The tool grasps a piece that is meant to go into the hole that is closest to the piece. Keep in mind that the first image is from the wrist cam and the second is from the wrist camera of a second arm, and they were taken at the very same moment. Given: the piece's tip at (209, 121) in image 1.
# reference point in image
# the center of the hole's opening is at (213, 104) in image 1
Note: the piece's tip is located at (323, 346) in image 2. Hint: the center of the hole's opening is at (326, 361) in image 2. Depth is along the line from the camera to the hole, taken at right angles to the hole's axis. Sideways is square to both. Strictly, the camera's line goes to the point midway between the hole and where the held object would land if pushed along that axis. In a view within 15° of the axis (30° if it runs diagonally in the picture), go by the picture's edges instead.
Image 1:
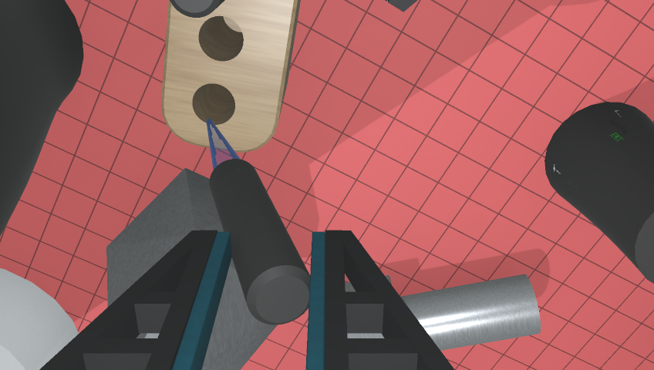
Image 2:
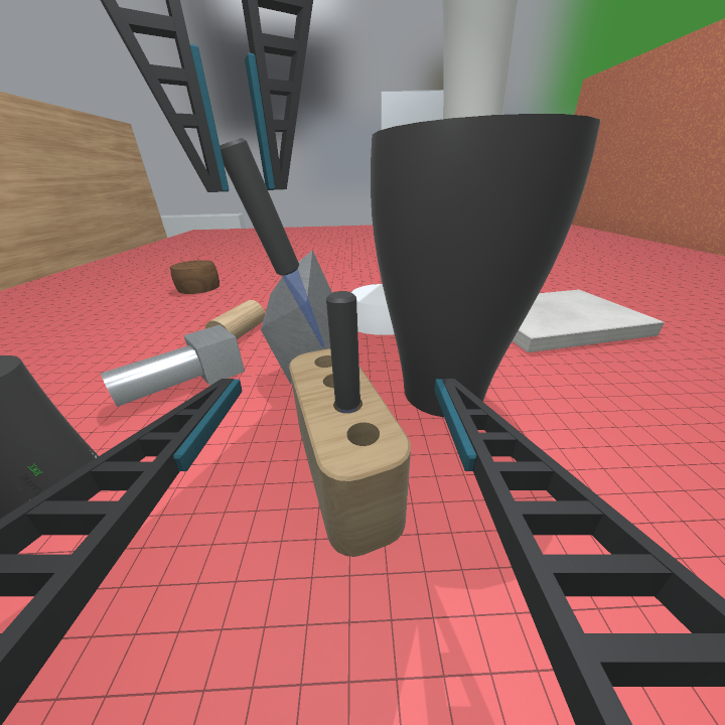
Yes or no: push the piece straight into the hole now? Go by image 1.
No. Swing the piece's tail end 14° left and 10° away from the camera, pivoting on its leading end. Move the piece 2 mm toward the camera. Then push it straight in.
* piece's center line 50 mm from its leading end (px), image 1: (245, 208)
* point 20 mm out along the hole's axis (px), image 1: (198, 131)
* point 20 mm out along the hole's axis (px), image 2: (322, 320)
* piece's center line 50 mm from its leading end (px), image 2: (273, 237)
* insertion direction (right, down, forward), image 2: [0.02, 0.87, 0.50]
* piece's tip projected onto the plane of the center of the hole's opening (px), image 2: (324, 359)
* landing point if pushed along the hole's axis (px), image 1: (213, 112)
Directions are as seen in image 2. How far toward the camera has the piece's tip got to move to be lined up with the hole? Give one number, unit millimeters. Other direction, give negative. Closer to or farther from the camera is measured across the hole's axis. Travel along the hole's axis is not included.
2
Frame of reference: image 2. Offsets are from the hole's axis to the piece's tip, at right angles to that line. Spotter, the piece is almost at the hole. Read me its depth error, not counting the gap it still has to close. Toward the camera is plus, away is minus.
-2 mm
